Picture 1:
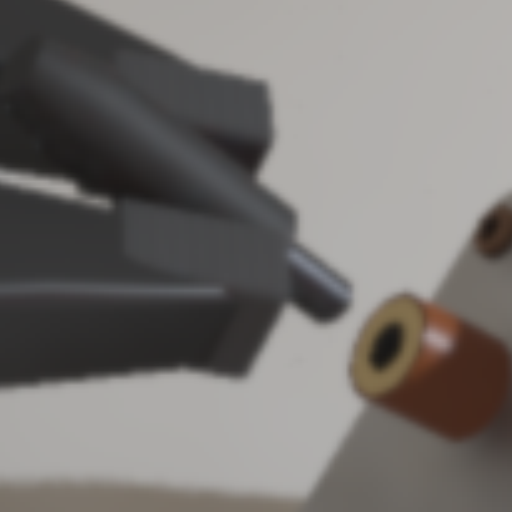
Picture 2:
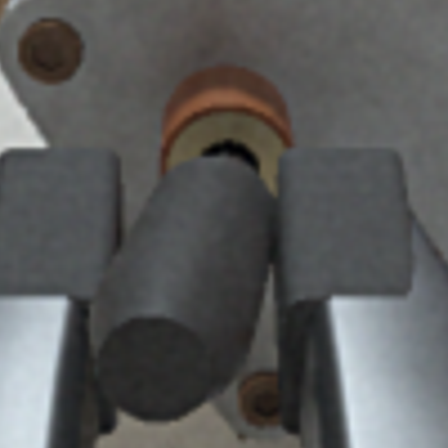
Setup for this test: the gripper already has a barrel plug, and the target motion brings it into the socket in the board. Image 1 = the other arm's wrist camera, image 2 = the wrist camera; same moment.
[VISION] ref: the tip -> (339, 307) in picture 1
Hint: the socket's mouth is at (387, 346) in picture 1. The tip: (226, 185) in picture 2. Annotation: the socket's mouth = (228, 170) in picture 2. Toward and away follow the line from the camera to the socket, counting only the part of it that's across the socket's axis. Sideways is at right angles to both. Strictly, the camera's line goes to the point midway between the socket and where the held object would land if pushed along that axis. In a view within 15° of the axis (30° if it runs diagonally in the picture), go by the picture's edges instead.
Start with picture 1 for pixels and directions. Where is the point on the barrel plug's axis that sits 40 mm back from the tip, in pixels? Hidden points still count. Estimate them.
(37, 81)
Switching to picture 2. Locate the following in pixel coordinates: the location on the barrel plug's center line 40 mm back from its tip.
(159, 356)
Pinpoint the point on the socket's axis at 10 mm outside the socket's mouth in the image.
(230, 212)
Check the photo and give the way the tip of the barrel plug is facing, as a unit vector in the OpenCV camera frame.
[0.11, -0.27, 0.96]
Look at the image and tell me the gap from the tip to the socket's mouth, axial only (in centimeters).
0.79 cm
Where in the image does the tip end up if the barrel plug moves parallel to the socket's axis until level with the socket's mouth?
(225, 153)
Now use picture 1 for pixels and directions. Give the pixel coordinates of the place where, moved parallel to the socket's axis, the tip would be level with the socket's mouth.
(397, 336)
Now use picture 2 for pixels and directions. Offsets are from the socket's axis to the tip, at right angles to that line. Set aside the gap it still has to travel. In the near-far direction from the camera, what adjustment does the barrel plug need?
Move it farther from the camera.
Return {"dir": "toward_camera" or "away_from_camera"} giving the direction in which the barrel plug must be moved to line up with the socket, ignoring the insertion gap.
{"dir": "away_from_camera"}
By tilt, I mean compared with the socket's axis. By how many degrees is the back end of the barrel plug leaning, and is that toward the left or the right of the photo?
6.3°, toward the left.
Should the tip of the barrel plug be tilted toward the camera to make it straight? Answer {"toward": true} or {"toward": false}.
{"toward": true}
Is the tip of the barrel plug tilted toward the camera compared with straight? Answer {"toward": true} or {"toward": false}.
{"toward": false}
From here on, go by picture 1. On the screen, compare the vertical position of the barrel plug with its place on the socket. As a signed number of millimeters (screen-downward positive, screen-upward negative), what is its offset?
-1.4 mm
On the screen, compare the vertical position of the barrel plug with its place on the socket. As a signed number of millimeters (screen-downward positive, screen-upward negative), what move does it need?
+1.4 mm
